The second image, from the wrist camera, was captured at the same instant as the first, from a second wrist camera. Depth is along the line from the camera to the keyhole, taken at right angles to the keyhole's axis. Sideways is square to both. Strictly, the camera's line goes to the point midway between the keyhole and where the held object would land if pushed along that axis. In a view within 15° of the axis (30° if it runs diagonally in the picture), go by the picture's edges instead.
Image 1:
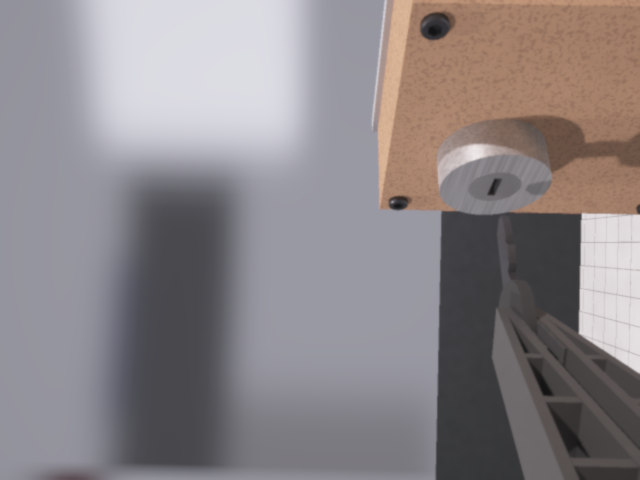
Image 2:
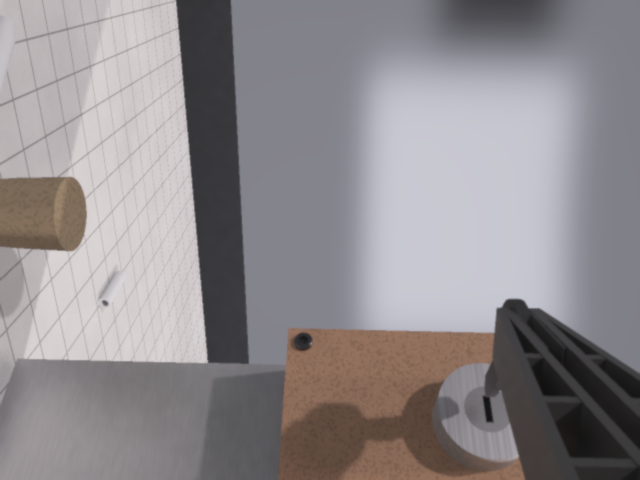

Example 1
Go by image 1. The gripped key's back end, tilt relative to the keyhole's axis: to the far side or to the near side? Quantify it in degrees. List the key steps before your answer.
Tip at x=503, y=217
20 mm back along its center line: x=512, y=287
If it were straight, that would be at x=512, y=286
The difference has a component of 1.2 px to the far side
At about 1.54 px/mm, that's 1.2 / 1.54 = 0.8 mm
Its back end leans asin(0.8 / 20) = 2° that way, so its tip points to the near side
=> far side, 2 deg

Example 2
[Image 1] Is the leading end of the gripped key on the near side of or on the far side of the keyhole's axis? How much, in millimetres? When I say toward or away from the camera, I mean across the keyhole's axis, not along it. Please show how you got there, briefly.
Image 1: tip at x=503, y=217, keyhole at x=494, y=187
Image 2: tip at x=488, y=393, keyhole at x=487, y=408
Let g be the gap along the axis, d the offset away from image 1's camera, and s the offset to the right in image 1
s ≈ 1.3 mm
In image 1 it looks 8.5 mm out along the axis: 0.85 g + 0.53 d = 8.5
In image 2 it looks -2.1 mm across the axis (right is positive): -0.81 d - 0.59 s = -2.1
Solving: g = 9.0 mm, d = 1.6 mm
=> far side, 1.6 mm
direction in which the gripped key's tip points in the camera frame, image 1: [0.02, -0.90, 0.43]
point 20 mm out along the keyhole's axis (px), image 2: x=504, y=381
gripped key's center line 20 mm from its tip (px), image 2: x=505, y=360
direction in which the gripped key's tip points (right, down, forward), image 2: [0.00, 0.63, 0.78]
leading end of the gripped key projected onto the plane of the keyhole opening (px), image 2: x=481, y=405
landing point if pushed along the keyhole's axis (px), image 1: x=499, y=189
